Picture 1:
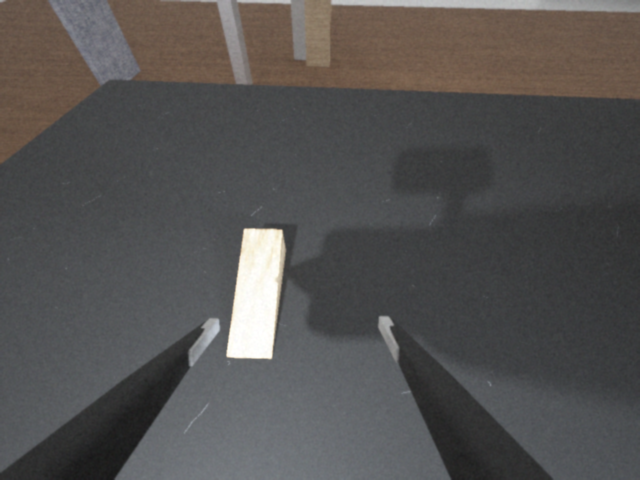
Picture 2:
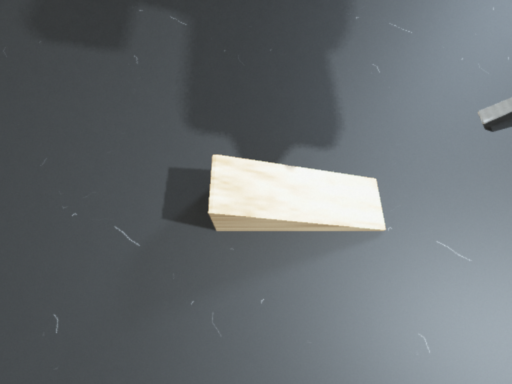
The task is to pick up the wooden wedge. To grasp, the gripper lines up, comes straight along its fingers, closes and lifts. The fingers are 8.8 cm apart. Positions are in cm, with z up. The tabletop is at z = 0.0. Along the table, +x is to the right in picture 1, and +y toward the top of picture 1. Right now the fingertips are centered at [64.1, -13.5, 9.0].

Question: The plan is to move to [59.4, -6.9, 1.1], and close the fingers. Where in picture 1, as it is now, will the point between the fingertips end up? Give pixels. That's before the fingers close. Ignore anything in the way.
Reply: [257, 283]

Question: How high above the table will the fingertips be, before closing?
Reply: 1.1 cm

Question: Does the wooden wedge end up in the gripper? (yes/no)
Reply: yes

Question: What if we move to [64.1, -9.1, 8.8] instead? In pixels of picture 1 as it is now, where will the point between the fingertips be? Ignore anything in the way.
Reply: [302, 258]

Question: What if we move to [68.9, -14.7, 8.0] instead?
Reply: [385, 350]

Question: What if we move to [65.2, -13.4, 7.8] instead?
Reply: [319, 329]

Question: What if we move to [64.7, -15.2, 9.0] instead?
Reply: [309, 354]

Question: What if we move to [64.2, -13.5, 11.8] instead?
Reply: [297, 302]

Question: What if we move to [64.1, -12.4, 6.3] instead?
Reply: [302, 321]

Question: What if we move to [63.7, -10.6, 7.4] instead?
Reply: [297, 288]

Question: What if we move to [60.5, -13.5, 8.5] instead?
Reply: [236, 326]
